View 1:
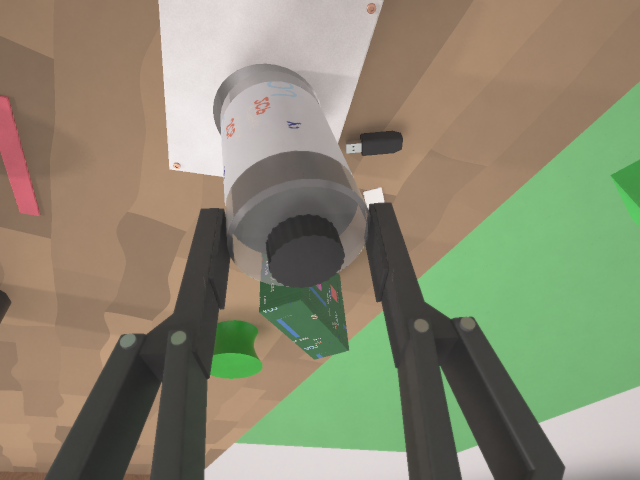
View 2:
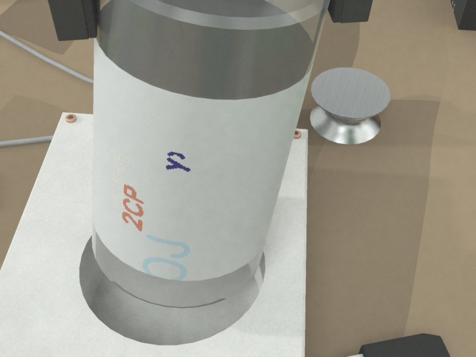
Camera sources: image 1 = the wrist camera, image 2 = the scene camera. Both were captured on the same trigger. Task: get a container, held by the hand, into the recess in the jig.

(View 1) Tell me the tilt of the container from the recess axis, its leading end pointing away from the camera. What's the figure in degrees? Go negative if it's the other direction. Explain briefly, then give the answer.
If it were straight, the container would be seen about 31° from end-on
It's seen about 27° from end-on
Its back end leans 31 - 27 = 4° towards the camera, so its leading end points away from the camera
Answer: 4
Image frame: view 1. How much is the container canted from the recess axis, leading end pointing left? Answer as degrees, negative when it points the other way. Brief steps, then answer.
Leading end at (271, 120)
50 mm back along its center line: (282, 165)
If it were straight, that would be at (269, 171)
The difference has a component of 12.8 px right
At about 1.91 px/mm, that's 12.8 / 1.91 = 6.7 mm
Its back end leans asin(6.7 / 50) = 8° that way, so its leading end points left
Answer: 8
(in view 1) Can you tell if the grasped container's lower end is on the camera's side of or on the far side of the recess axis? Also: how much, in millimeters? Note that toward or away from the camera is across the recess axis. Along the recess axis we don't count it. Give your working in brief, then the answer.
View 1: leading end at (271, 120), recess at (268, 118)
View 2: leading end at (177, 242), recess at (173, 262)
Let g be the gap along the axis, d the offset away from view 1's camera, and s the offset to the right in view 1
s ≈ 2.1 mm
In view 1 it looks 1.5 mm out along the axis: 0.51 g + 0.86 d - 0.01 s = 1.5
In view 2 it looks 6.9 mm out along the axis: 0.59 g - 0.8 d - 0.09 s = 6.9
Solving: g = 8.0 mm, d = -3.0 mm
Answer: camera's side, 3.0 mm
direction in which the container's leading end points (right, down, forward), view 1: [-0.21, -0.69, 0.69]
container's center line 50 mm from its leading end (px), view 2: (192, 135)
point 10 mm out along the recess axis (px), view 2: (171, 245)
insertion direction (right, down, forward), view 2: [-0.02, 0.68, 0.73]
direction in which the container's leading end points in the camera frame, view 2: [-0.15, 0.74, 0.66]
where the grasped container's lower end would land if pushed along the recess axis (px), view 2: (178, 255)
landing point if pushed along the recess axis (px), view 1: (271, 114)
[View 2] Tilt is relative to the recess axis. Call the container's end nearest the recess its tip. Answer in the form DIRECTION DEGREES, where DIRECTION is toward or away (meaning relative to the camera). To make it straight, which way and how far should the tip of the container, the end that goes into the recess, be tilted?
away 4
